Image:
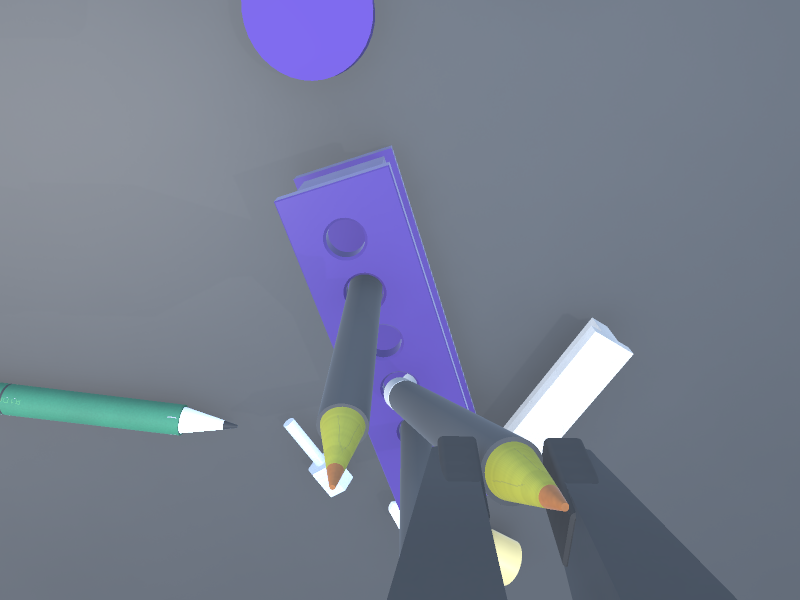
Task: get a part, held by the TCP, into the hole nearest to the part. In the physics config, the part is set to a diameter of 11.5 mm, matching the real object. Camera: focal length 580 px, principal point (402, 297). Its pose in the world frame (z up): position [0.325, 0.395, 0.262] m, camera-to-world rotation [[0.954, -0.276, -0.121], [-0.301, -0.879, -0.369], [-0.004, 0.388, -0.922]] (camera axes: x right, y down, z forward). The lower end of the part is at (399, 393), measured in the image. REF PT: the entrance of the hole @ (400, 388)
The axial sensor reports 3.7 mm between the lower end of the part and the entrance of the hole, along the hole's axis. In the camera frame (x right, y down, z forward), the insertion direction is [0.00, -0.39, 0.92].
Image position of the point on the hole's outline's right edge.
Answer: (417, 388)
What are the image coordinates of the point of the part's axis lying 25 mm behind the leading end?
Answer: (412, 402)
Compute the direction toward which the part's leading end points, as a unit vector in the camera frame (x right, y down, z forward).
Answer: [-0.18, 0.04, 0.98]
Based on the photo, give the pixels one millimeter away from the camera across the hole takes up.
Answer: 2.4
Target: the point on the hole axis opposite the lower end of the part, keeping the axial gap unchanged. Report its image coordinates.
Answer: (400, 394)
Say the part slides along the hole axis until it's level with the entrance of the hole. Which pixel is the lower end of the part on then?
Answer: (399, 387)
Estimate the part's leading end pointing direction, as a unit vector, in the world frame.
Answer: [-0.30, -0.35, -0.89]
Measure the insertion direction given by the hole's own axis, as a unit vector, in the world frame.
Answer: [0.00, 0.00, -1.00]
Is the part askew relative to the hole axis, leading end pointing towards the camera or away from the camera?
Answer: Away
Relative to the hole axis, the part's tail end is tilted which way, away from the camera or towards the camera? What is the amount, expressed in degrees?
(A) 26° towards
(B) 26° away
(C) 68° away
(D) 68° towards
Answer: A
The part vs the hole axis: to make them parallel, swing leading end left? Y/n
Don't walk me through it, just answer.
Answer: No
